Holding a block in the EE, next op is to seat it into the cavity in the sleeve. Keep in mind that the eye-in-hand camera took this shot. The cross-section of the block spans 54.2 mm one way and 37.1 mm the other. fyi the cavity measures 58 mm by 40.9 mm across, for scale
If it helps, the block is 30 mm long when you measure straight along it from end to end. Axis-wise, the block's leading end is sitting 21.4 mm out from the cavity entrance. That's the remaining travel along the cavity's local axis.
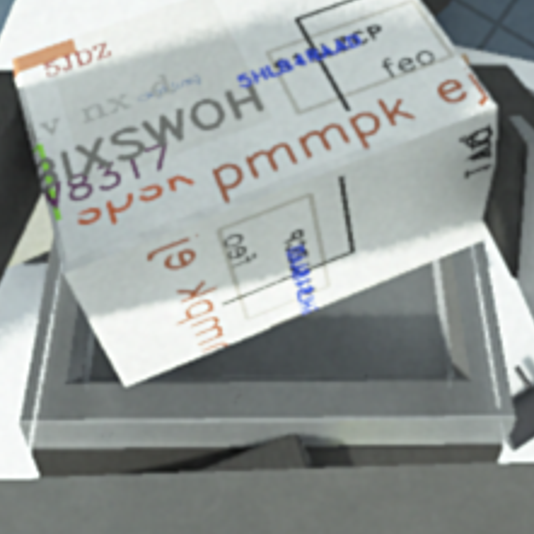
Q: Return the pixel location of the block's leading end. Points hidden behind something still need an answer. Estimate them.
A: (271, 210)
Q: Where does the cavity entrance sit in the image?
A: (270, 256)
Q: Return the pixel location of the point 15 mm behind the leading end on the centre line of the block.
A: (255, 147)
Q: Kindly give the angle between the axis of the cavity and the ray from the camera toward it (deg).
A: 33
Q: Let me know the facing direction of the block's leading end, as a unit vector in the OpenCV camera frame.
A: [0.12, 0.69, 0.72]
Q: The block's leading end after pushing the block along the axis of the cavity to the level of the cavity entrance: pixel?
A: (270, 286)
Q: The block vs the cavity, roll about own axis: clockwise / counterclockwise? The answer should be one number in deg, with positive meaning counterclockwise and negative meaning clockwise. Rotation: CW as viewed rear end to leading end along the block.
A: 20
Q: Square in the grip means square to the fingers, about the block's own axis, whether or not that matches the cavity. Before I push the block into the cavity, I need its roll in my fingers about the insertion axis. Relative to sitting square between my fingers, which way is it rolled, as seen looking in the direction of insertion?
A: Counterclockwise
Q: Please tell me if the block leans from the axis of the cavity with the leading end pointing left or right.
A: right
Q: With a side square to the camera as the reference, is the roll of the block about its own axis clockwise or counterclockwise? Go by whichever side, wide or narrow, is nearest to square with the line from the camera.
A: counterclockwise
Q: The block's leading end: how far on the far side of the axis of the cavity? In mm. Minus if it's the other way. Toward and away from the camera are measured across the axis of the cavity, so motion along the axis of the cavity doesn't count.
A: -6
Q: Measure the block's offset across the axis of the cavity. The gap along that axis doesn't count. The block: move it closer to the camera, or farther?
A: Farther
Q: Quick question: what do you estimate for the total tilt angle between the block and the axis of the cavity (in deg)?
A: 8
